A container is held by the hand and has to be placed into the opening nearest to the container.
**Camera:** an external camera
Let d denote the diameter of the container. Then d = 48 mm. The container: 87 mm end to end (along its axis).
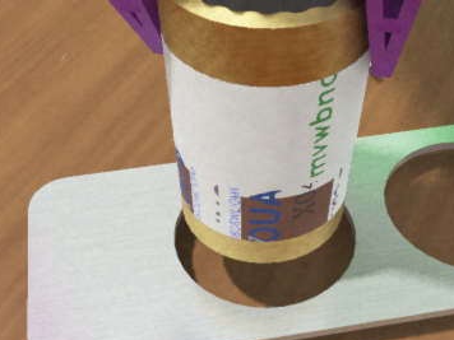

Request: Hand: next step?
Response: It's lined up and straight, so guide it straight in.
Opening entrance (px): (264, 232)
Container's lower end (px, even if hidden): (262, 204)
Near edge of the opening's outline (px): (262, 307)
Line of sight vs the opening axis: 40.7°
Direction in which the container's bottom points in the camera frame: [0.01, 0.56, 0.83]
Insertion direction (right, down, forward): [0.01, 0.56, 0.83]

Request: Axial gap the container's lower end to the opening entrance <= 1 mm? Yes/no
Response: No
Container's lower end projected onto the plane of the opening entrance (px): (261, 232)
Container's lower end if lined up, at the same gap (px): (265, 204)
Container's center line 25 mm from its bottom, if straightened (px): (264, 140)
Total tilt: 0.0°
